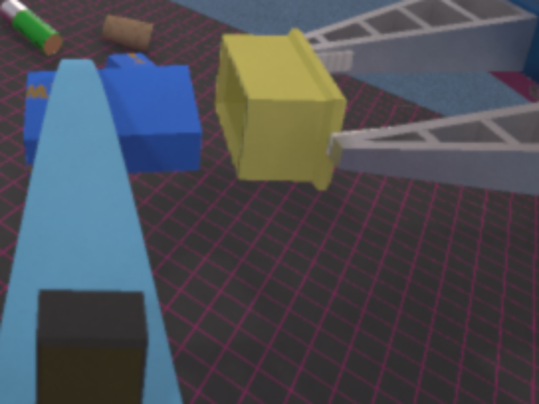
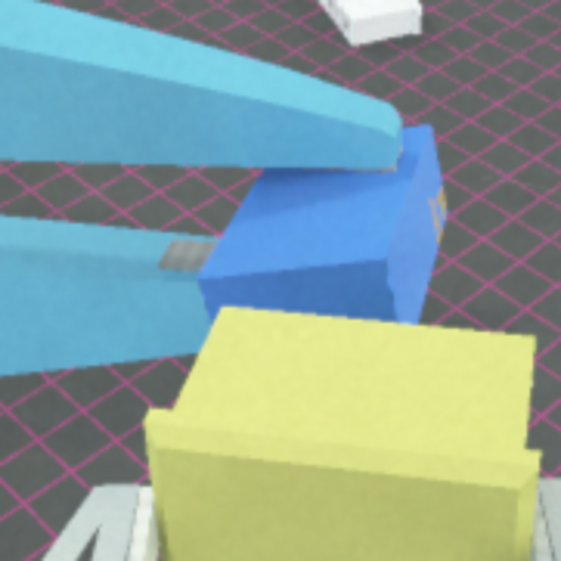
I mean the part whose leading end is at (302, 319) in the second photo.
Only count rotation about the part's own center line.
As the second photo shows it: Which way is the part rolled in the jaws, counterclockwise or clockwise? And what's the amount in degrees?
11 deg counterclockwise
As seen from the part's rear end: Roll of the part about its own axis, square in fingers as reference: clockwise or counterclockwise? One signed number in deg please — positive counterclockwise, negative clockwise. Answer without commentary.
-11
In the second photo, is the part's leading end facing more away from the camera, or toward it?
Toward
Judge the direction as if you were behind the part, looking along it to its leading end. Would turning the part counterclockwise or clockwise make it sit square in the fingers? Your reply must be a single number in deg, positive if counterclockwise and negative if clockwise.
11
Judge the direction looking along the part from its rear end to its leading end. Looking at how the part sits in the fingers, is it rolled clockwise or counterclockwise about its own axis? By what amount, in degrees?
11 deg clockwise
